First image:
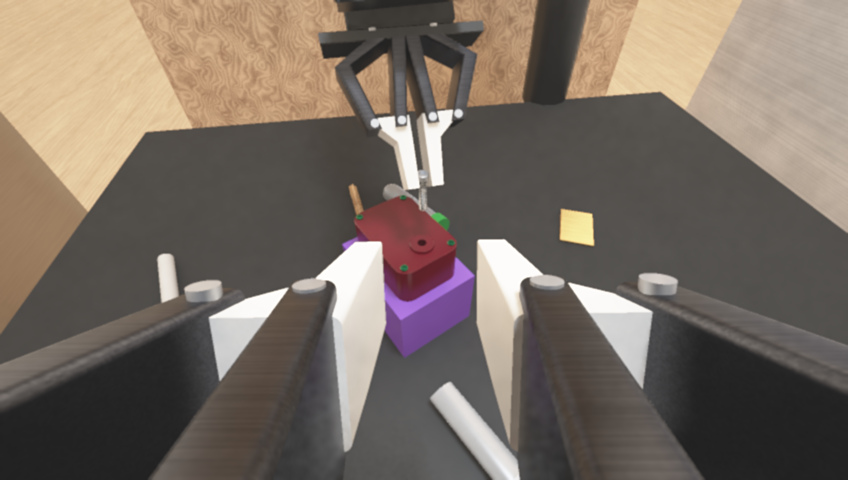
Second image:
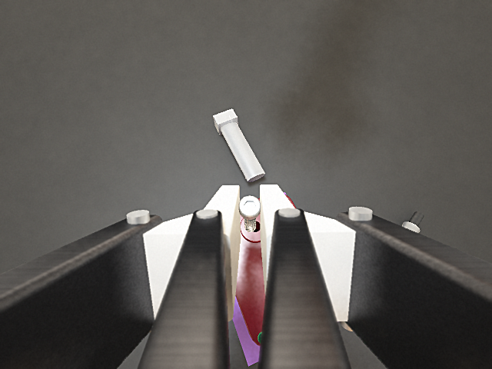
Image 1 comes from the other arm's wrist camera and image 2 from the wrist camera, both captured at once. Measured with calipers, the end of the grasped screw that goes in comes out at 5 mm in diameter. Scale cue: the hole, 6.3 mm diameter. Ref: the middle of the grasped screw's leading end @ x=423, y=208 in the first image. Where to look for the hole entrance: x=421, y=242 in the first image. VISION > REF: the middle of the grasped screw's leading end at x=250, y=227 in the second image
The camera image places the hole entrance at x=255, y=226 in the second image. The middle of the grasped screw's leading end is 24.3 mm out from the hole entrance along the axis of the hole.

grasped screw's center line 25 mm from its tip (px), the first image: x=422, y=176
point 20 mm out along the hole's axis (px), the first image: x=421, y=221
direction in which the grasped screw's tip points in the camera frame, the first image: [0.01, 0.69, 0.72]
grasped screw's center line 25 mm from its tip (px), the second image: x=249, y=208
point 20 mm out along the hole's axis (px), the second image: x=255, y=215
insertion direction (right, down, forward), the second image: [0.02, 0.42, 0.91]
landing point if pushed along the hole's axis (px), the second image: x=250, y=239
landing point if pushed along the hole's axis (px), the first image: x=423, y=235
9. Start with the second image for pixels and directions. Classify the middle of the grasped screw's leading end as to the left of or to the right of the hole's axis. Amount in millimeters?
left, 2.6 mm
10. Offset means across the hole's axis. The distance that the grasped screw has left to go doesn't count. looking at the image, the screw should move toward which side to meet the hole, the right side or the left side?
the right side
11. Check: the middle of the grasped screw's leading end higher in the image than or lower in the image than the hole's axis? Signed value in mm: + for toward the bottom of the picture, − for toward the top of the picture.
6.9
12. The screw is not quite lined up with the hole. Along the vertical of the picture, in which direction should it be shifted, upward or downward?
Upward
